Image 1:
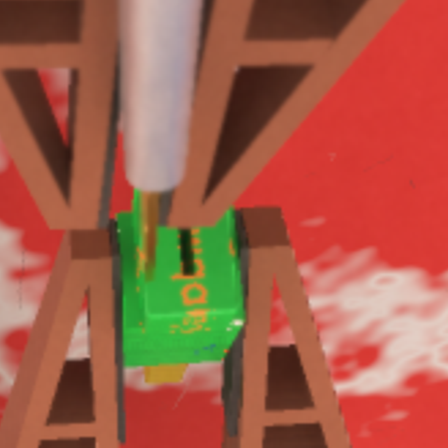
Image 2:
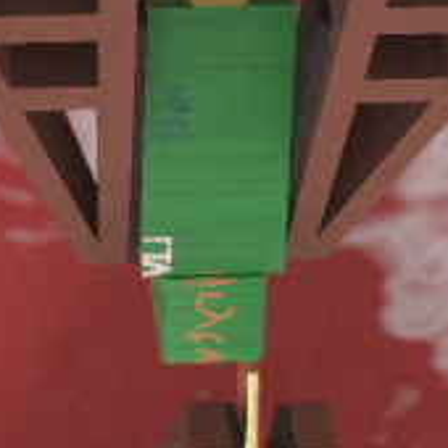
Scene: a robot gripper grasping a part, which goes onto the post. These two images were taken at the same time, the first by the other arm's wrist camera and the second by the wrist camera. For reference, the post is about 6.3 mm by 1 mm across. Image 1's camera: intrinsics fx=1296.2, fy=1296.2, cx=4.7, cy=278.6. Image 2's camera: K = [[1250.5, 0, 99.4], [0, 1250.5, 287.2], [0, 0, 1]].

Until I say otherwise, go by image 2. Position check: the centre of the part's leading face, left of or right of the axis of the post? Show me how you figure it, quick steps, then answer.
Leading end at [204, 327], post at [248, 354]
Gap along the axis ≈ 2.5 mm
Pushed straight on, it lands at [204, 349]
Its miss has a component of 43.7 px left
Scale that way ≈ 10.26 px/mm
Offset = 43.7 / 10.26 = 4.3 mm
Answer: Left

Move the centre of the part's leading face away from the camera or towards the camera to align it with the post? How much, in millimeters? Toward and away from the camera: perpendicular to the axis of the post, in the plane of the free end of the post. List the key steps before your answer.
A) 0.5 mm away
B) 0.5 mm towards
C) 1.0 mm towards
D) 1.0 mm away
Image 2: leading end at [204, 327], post at [248, 354]
Image 1: leading end at [186, 244], post at [147, 253]
Let g be the gap along the axis, d the offset away from image 2's camera, and s the offset to the right in image 2
s ≈ -4.3 mm
In image 2 it looks 2.6 mm out along the axis: 0.84 g + 0.54 d + 0.01 s = 2.6
In image 1 it looks -1.0 mm out along the axis: 0.33 g - 0.92 d + 0.22 s = -1.0
Solving: g = 2.5 mm, d = 1.0 mm
Answer: C

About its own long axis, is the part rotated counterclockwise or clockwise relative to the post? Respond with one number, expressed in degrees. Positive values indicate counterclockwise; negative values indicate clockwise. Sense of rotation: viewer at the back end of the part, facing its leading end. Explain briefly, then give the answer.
Across its leading end, its midline runs from [156, 328] to [252, 326]
Matched to the post, that would run from [156, 329] to [252, 325]
So it's rolled about 1° clockwise
Answer: -1

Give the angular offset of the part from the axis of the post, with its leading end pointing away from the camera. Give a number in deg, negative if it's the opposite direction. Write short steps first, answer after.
Leading end at [204, 327]
30 mm back along its center line: [210, 20]
If it were straight, that would be at [203, 28]
The difference has a component of 8.7 px away from the camera
At about 3.59 px/mm, that's 8.7 / 3.59 = 2.4 mm
Its back end leans asin(2.4 / 30) = 5° that way, so its leading end points towards the camera
Answer: -5
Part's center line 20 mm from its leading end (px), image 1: [172, 290]
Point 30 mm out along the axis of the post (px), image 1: [144, 335]
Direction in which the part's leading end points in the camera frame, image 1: [-0.06, -0.24, -0.97]
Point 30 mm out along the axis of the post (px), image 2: [253, 59]
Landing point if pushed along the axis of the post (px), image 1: [187, 236]
